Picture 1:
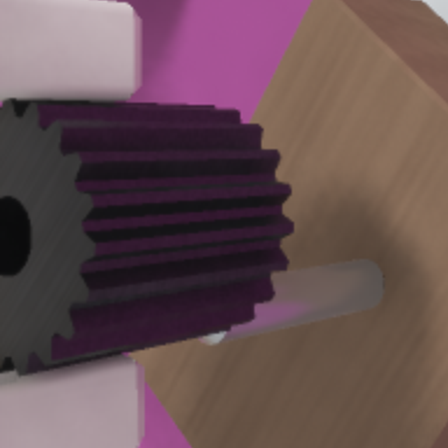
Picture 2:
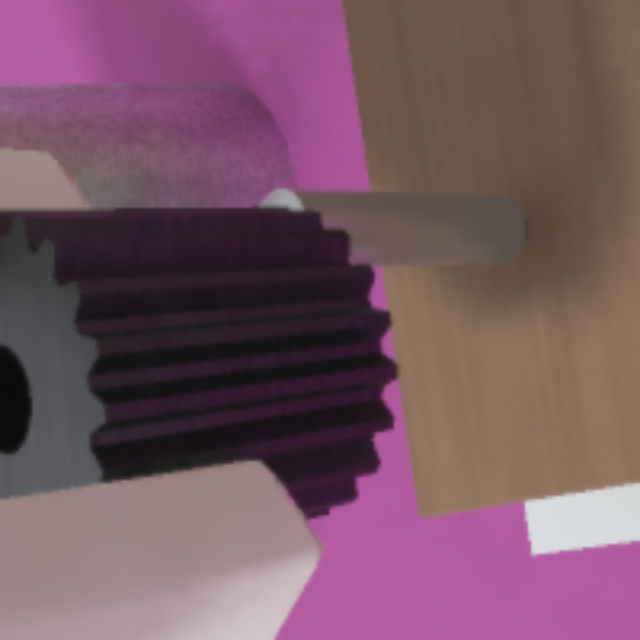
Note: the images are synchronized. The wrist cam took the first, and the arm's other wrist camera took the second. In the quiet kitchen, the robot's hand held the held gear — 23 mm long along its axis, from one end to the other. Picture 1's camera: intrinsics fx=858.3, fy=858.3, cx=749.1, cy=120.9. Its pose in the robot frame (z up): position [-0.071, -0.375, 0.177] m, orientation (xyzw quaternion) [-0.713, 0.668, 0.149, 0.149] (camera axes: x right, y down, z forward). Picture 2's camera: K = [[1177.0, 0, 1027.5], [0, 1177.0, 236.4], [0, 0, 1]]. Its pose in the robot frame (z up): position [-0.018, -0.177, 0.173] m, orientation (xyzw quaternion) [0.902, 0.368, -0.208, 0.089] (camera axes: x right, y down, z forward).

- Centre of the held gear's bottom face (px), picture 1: [213, 218]
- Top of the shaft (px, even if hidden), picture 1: [199, 316]
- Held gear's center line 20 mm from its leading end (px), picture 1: [38, 233]
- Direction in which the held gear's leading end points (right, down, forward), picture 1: [0.38, 0.02, 0.92]
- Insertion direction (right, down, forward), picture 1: [0.41, 0.01, 0.91]
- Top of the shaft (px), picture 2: [267, 229]
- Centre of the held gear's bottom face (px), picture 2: [297, 361]
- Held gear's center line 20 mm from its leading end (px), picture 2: [47, 393]
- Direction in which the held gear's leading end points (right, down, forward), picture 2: [0.45, -0.03, 0.89]
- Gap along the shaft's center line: 1.5 mm
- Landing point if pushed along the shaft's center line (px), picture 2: [313, 360]
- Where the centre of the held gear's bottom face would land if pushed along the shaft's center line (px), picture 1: [224, 217]
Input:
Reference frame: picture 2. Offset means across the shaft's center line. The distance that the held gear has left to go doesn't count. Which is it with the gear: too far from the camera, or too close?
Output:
Too close to the camera, 6.4 mm.
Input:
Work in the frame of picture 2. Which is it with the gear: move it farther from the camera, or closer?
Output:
Move it farther from the camera, 6.4 mm.
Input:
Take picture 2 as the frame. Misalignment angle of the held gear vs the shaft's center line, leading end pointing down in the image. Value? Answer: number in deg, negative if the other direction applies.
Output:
-1
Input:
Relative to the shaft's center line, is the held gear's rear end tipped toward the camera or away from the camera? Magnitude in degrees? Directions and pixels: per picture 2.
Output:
Away, 1 deg
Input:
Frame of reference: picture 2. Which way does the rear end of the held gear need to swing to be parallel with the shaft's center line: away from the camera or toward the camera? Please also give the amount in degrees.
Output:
Toward, 1 deg
